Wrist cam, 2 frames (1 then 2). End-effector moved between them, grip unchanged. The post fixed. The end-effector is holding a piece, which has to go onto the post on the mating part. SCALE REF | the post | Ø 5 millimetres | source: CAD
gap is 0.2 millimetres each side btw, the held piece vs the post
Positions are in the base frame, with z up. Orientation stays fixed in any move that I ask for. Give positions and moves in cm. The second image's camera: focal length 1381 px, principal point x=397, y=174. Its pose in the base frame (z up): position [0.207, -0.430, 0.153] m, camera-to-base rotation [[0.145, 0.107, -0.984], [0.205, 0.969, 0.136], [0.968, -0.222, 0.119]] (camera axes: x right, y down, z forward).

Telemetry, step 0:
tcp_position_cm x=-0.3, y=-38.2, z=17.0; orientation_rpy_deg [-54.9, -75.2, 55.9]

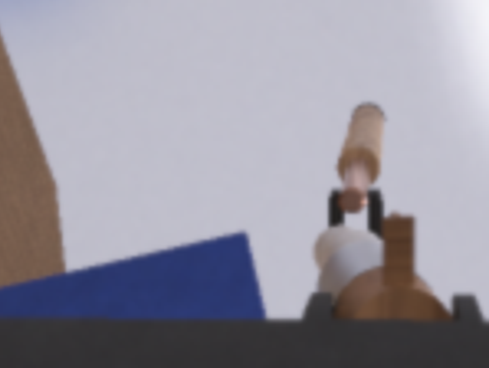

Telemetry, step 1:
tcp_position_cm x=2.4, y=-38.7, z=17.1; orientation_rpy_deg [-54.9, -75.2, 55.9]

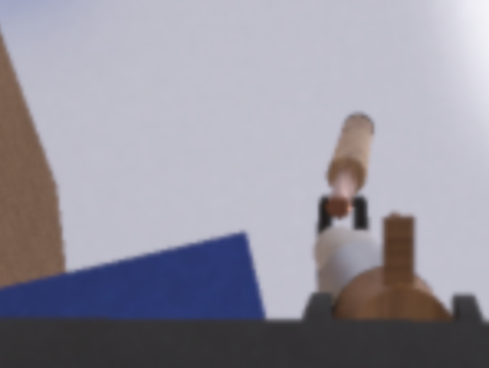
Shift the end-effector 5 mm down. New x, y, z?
x=2.4, y=-38.7, z=16.6
